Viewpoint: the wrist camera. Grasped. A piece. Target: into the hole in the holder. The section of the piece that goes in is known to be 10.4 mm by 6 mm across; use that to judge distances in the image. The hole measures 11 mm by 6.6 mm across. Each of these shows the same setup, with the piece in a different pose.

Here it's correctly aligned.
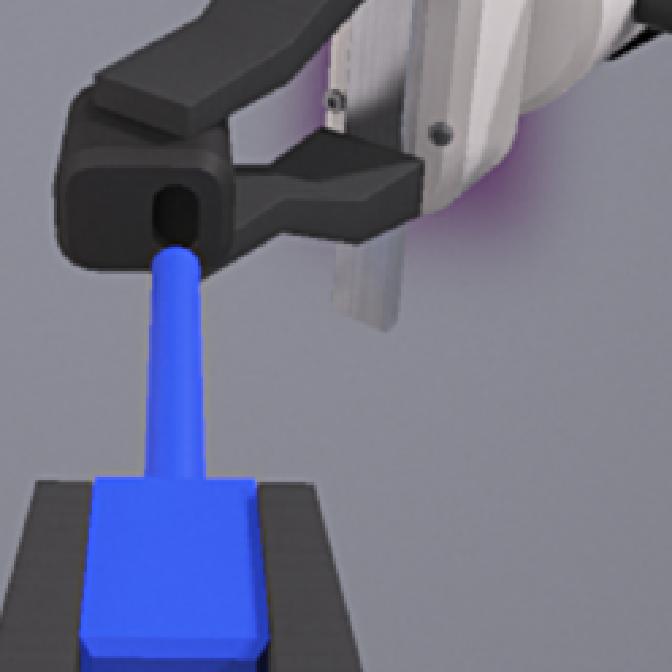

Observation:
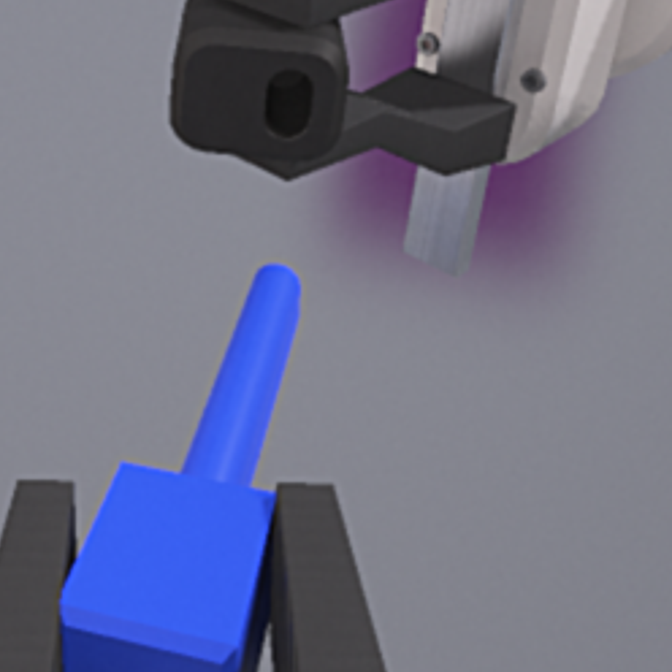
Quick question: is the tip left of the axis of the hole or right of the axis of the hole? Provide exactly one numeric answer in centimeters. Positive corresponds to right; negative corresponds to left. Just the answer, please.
-0.26
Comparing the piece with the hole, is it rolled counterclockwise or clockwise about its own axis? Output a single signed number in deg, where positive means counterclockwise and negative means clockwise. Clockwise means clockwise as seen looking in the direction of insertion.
4
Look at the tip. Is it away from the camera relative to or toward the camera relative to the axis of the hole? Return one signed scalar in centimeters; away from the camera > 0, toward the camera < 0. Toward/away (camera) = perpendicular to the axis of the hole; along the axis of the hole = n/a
1.45
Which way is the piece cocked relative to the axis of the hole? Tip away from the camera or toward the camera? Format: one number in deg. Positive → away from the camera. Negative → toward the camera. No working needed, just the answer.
2
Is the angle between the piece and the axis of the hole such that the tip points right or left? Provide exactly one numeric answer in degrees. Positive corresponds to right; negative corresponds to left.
11
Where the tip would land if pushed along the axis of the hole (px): (274, 193)

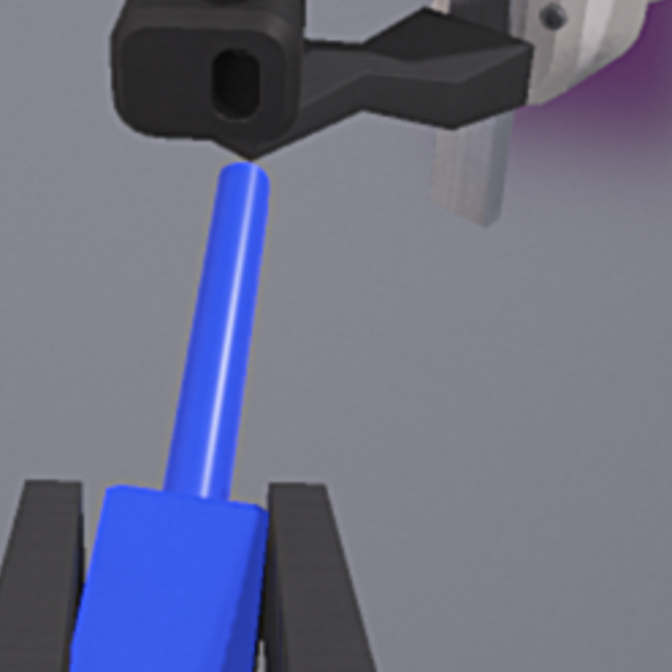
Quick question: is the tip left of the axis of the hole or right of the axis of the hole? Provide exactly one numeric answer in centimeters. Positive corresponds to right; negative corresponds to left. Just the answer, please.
0.32
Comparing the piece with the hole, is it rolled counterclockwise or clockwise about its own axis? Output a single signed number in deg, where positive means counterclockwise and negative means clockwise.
-1
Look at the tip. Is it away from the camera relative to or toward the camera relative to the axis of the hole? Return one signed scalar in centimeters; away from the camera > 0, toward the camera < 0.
0.34
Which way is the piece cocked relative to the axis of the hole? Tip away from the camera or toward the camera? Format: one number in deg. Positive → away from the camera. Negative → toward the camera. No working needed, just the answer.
-16
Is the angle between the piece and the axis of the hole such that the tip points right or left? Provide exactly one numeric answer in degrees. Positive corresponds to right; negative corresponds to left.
0
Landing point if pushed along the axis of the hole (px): (255, 111)

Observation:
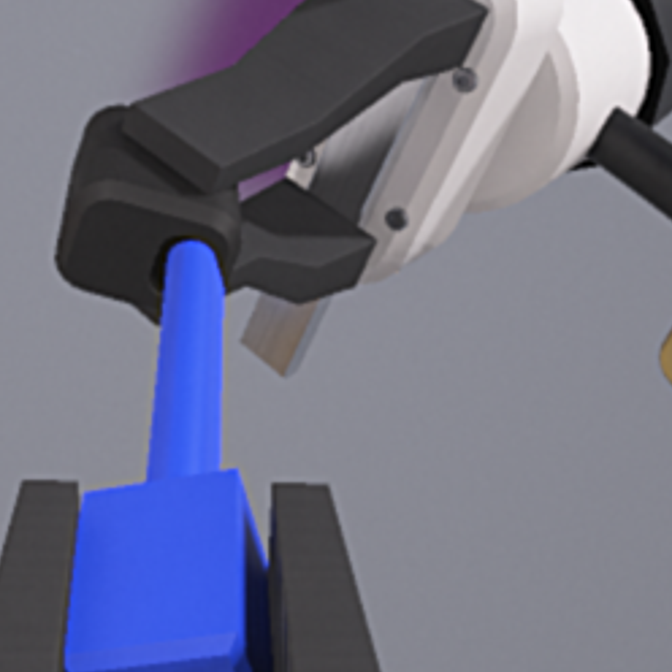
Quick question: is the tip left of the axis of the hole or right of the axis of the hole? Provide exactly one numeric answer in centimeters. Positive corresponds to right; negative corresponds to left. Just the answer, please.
0.27
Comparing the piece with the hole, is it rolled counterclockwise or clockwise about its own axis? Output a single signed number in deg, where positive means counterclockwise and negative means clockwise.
33
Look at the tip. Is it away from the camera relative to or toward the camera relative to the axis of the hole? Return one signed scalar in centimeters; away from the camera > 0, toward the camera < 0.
-1.10
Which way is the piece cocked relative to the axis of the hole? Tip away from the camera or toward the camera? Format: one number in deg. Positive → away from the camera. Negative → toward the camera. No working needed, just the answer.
1
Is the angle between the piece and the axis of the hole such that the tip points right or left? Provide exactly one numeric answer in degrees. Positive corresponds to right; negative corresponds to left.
2
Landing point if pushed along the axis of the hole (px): (195, 204)

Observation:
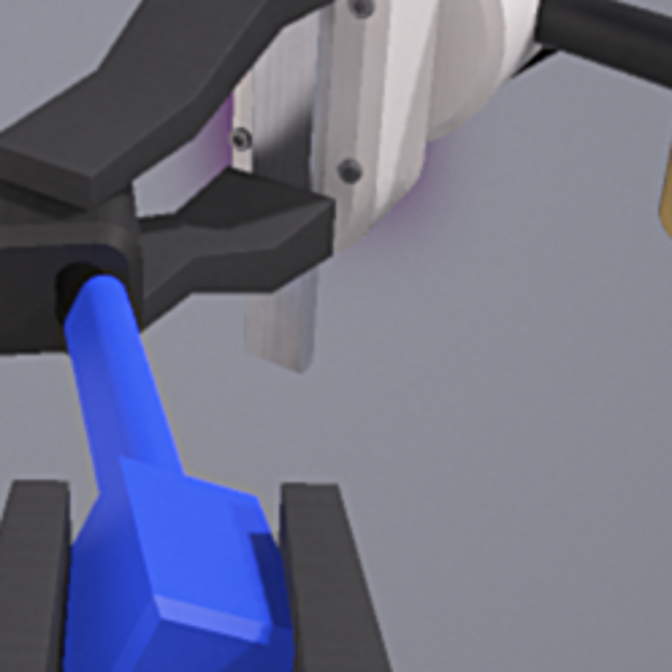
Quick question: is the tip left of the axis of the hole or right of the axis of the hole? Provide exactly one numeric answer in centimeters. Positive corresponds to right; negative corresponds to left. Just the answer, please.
0.18
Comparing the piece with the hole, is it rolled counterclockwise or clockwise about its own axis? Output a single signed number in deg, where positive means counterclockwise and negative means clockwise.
-27
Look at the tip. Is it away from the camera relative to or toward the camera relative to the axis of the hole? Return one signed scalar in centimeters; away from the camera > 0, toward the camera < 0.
0.00
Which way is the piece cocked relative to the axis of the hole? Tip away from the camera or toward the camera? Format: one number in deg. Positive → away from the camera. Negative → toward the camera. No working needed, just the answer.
5
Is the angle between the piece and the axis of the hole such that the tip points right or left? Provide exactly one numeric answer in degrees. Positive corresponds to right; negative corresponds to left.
-6
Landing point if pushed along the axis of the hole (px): (93, 297)

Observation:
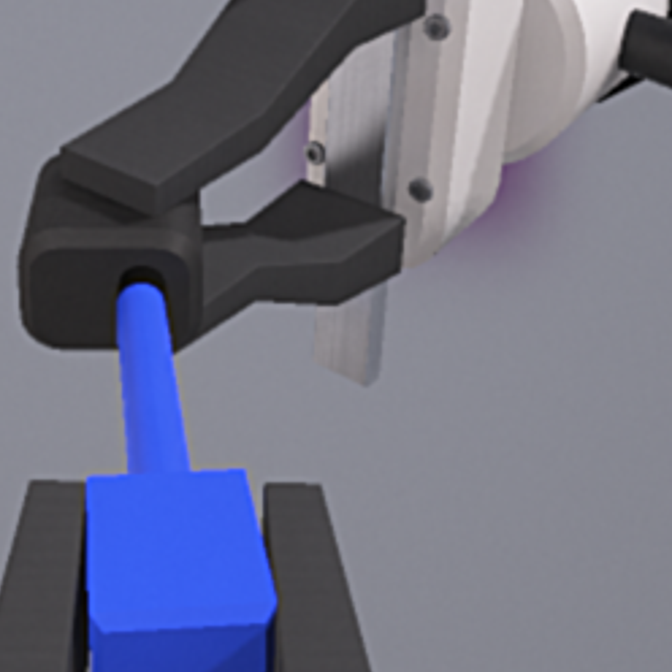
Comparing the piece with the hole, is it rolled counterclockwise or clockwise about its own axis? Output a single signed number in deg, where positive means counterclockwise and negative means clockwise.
0
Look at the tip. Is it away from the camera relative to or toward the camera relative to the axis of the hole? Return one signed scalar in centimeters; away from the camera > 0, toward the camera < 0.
-0.28
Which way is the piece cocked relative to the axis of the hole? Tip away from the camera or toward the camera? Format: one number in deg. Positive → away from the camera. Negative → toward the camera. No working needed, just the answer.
8
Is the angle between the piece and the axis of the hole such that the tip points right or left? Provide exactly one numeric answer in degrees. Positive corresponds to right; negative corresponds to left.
-5
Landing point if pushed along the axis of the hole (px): (142, 283)

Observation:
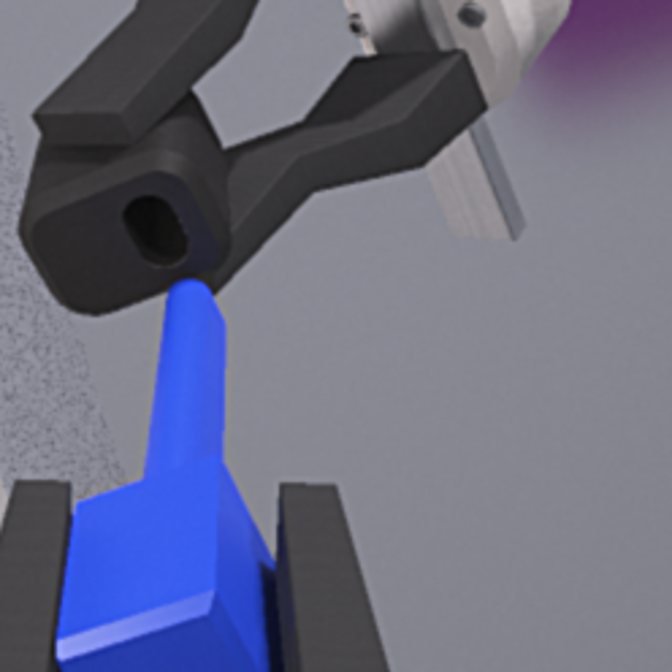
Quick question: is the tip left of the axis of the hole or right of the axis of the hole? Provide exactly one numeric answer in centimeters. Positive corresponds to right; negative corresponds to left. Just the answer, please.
0.52
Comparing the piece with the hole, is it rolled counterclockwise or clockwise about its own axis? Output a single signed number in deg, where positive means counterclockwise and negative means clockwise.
0
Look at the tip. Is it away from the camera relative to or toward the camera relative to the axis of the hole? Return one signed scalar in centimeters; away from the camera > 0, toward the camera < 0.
1.11
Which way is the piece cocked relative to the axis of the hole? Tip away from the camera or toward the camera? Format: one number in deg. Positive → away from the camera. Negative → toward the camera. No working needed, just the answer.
6
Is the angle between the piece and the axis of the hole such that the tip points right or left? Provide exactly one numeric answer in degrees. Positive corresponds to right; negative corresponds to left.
3
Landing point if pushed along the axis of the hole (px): (196, 304)

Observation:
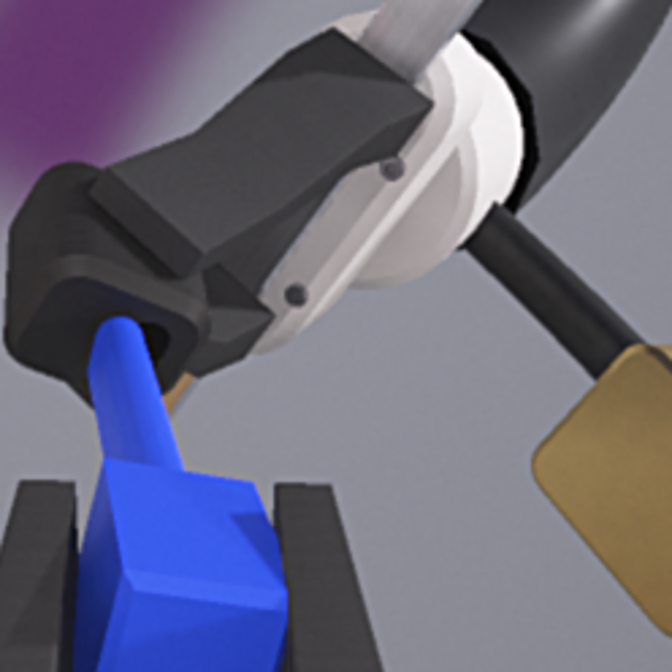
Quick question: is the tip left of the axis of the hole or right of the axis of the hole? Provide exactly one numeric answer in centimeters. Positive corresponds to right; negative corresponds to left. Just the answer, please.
-0.31
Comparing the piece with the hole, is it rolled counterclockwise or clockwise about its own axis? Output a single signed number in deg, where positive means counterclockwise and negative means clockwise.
14
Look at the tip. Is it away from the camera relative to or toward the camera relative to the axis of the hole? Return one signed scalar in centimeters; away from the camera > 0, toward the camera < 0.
-0.24
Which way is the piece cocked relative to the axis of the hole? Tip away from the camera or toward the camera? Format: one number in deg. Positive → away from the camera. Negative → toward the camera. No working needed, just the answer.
17
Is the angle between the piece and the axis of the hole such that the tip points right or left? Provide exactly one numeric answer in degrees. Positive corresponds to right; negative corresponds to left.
-4
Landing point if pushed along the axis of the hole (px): (113, 343)
